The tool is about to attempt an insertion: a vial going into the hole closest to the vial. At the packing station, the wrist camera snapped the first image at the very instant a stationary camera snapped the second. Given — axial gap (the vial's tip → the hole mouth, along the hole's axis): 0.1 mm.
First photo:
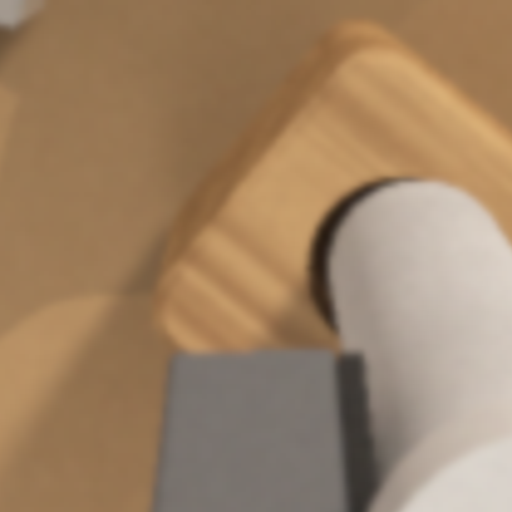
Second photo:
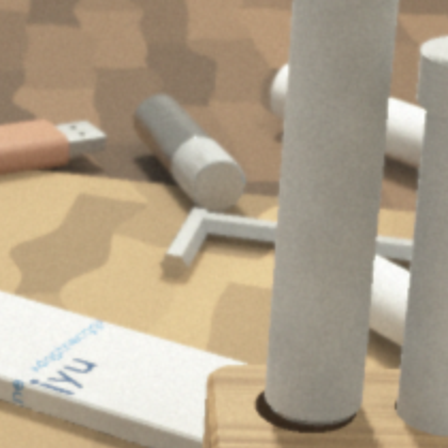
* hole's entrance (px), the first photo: (398, 268)
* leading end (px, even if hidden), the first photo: (418, 267)
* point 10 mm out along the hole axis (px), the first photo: (405, 287)
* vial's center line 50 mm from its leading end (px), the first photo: (468, 390)
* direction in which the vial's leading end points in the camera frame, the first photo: [0.02, -0.11, 0.99]
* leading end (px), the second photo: (312, 402)
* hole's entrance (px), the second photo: (305, 407)
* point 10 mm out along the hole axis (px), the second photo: (310, 346)
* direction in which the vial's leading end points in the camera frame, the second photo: [-0.06, 0.95, 0.30]
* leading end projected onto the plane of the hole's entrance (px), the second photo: (312, 403)
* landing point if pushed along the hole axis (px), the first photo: (417, 267)

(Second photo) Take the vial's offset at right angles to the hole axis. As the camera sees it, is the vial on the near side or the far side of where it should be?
the far side

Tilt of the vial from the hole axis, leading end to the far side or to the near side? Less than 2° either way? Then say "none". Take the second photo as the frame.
none
